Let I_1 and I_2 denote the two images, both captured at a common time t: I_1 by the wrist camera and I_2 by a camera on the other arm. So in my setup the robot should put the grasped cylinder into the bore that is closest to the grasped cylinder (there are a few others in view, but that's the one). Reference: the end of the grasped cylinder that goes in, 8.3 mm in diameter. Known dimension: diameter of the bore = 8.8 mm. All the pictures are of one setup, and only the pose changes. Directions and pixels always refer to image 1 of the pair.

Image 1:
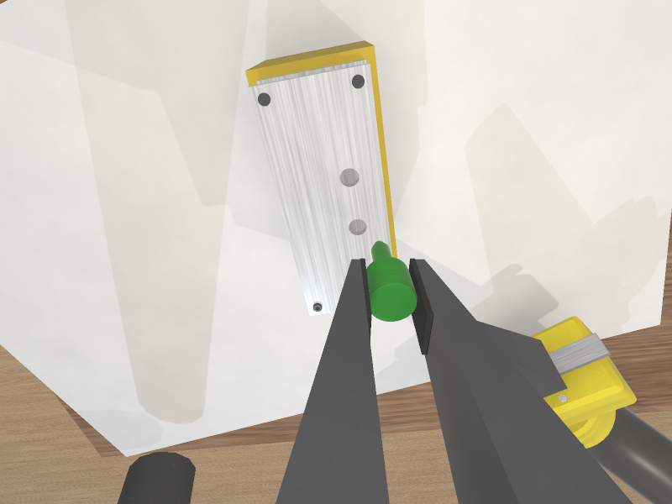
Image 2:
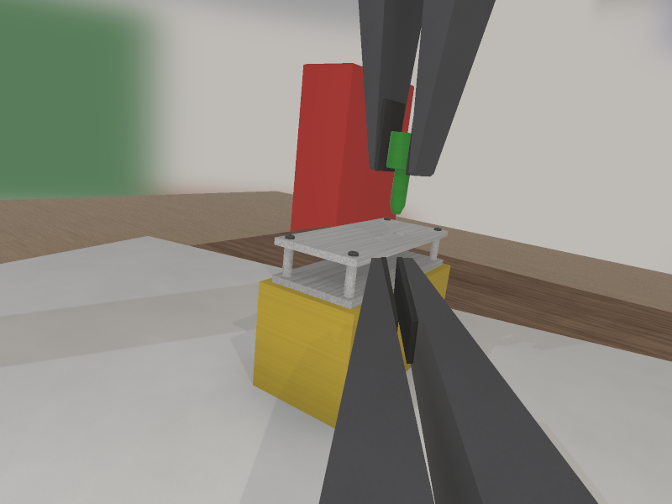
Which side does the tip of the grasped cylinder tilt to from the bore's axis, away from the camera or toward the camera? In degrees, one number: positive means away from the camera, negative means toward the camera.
-1
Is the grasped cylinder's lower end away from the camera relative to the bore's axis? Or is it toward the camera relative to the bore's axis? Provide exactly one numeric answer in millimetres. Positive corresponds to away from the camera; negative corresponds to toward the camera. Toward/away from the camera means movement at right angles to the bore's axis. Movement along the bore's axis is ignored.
2.3

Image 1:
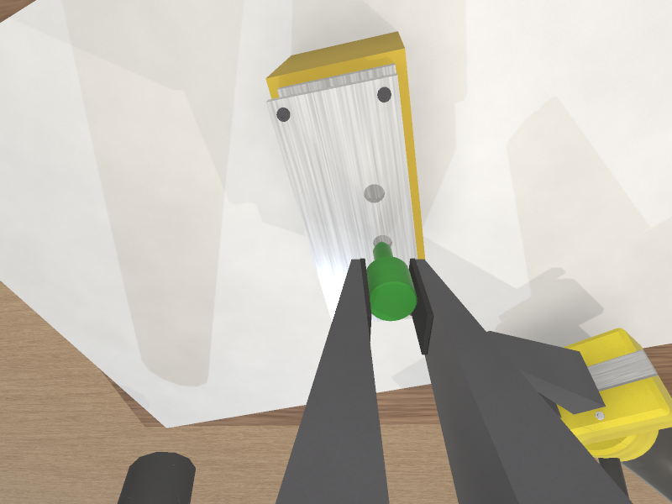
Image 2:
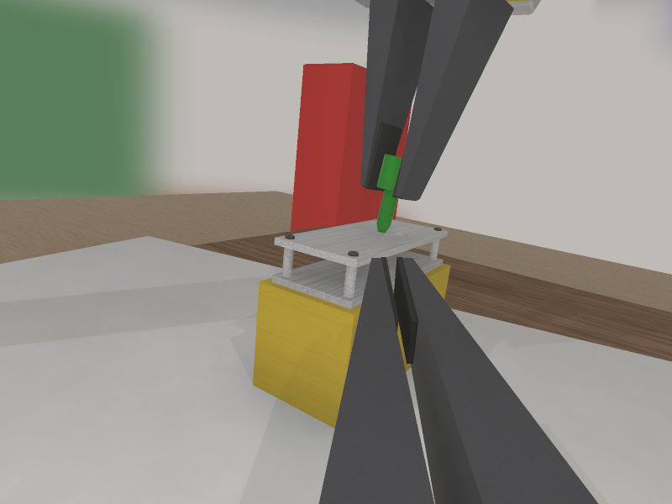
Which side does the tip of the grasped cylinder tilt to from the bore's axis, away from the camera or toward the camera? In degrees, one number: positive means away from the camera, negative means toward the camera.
5
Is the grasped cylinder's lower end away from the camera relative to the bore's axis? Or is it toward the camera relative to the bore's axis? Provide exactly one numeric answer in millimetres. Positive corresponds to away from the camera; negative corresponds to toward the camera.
-1.1

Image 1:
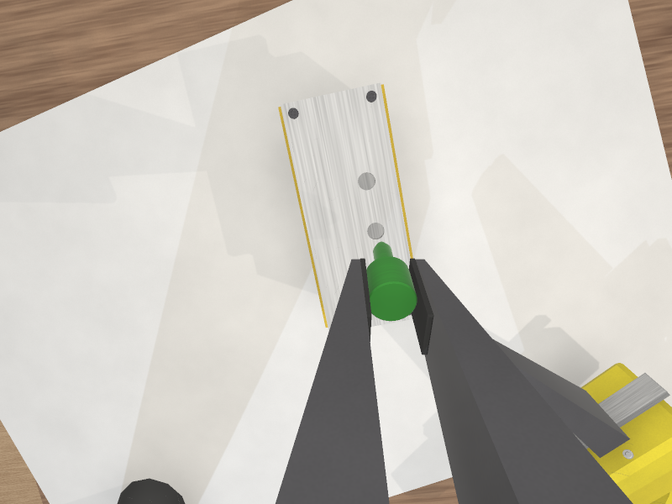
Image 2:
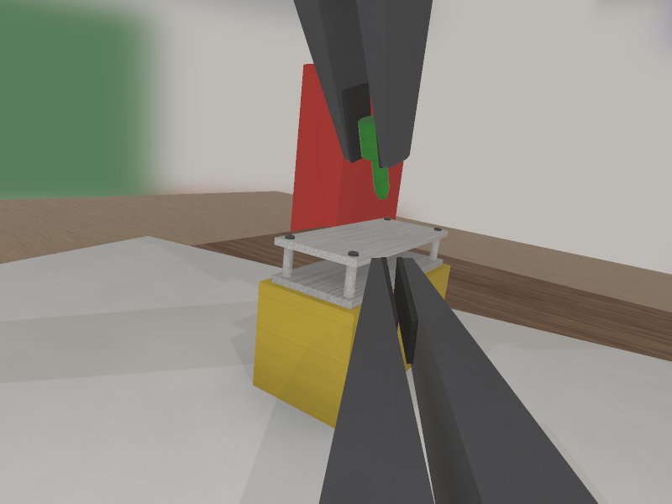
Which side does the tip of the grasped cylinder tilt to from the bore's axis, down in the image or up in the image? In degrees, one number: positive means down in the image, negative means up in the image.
-21
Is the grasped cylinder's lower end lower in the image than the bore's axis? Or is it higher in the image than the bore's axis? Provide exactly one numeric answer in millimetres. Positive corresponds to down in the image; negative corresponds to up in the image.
4.2

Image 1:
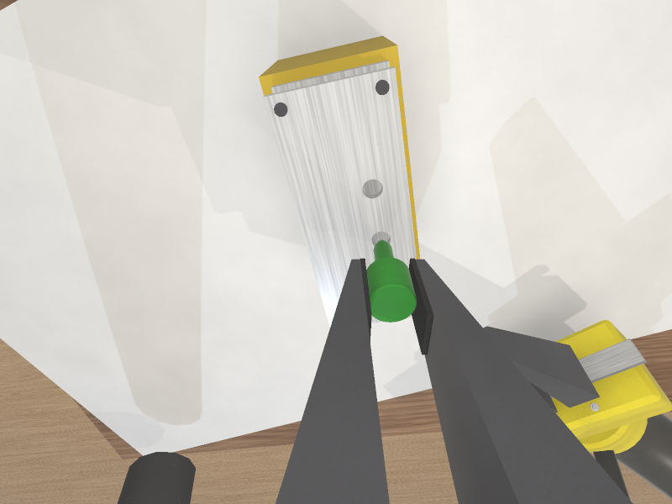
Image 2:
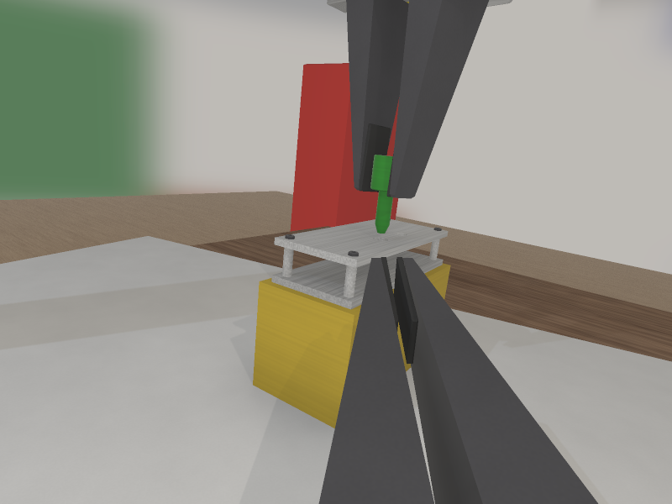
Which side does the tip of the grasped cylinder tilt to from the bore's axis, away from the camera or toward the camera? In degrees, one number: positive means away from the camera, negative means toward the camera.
0
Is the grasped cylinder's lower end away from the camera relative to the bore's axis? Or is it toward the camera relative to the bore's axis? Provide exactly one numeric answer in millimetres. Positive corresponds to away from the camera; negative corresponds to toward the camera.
0.0

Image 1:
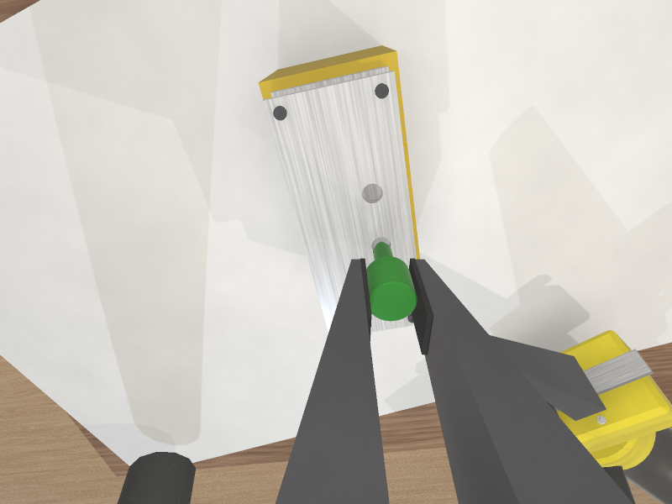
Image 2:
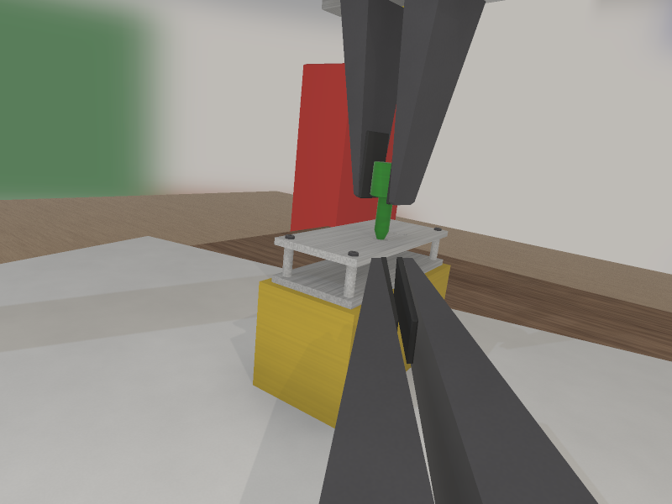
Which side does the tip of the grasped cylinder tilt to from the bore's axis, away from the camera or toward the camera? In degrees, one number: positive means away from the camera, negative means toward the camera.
0
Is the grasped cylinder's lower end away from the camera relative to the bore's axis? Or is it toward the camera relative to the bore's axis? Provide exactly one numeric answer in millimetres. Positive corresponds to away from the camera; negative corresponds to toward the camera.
0.0
